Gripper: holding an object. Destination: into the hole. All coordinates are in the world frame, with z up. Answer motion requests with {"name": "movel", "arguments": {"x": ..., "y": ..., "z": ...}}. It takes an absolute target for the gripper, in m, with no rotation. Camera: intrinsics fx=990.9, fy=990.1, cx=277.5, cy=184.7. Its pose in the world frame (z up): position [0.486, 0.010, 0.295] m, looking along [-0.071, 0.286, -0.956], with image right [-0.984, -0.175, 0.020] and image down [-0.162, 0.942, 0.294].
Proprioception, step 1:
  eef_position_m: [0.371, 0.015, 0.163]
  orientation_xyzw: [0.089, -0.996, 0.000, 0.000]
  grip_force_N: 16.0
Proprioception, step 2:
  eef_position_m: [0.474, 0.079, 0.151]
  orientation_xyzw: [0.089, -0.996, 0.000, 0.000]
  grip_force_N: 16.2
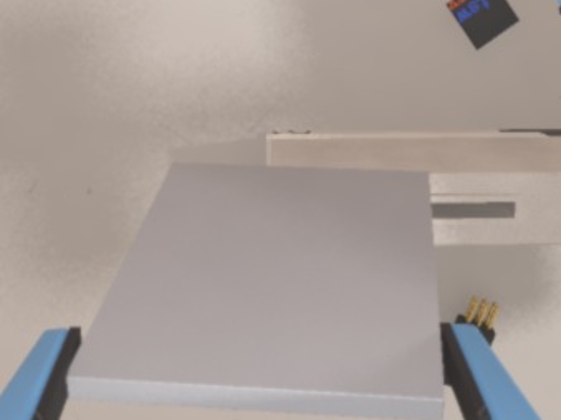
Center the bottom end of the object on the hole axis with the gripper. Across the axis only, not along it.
{"name": "movel", "arguments": {"x": 0.438, "y": 0.097, "z": 0.151}}
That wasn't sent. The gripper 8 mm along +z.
{"name": "movel", "arguments": {"x": 0.474, "y": 0.079, "z": 0.159}}
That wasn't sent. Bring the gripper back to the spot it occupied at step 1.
{"name": "movel", "arguments": {"x": 0.371, "y": 0.015, "z": 0.163}}
